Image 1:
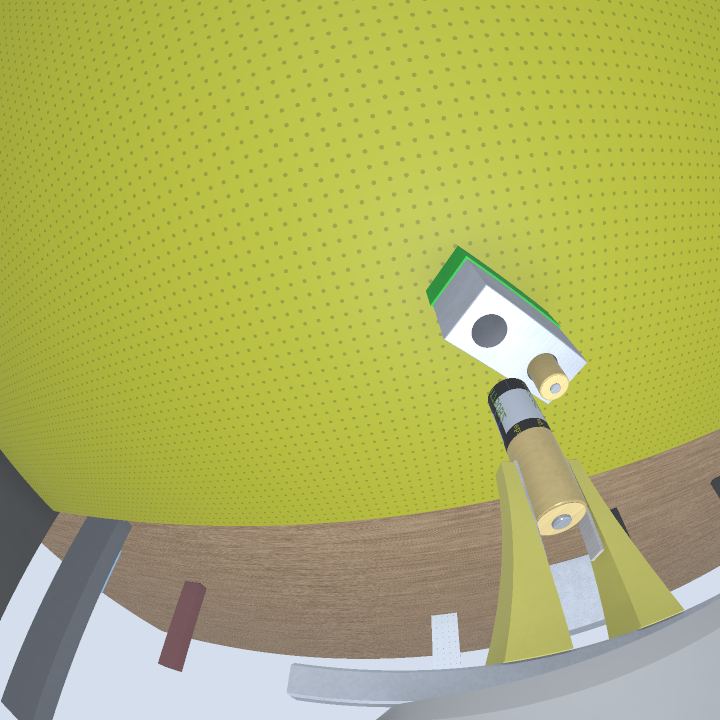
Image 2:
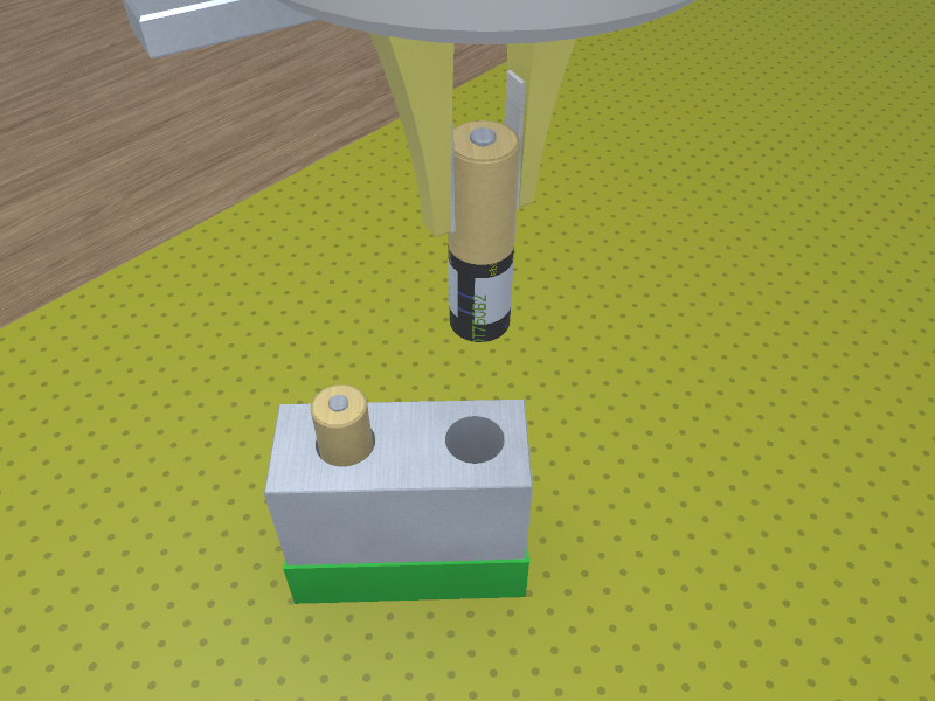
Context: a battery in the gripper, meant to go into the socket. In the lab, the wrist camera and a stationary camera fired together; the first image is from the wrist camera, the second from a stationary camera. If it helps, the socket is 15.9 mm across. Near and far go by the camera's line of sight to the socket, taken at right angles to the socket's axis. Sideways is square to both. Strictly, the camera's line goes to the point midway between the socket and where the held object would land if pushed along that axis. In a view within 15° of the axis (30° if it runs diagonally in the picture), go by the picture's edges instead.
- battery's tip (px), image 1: (507, 395)
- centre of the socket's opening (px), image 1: (489, 331)
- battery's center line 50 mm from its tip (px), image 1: (560, 519)
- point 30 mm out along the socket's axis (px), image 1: (510, 370)
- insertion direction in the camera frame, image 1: [0.06, -0.52, 0.85]
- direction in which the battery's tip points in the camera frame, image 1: [0.05, -0.51, 0.86]
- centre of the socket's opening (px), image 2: (474, 439)
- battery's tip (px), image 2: (479, 321)
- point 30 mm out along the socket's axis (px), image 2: (475, 363)
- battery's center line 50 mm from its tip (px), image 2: (482, 139)
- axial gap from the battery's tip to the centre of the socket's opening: 40.1 mm
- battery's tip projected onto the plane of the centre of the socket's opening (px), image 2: (478, 426)
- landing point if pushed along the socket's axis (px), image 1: (481, 337)
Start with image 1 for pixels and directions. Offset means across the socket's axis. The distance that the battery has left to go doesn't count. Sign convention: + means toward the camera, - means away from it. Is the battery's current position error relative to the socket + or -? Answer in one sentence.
The error is -.
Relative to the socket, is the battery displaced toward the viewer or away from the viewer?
Away from the viewer
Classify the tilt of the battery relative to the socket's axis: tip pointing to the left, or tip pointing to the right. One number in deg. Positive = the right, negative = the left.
-1
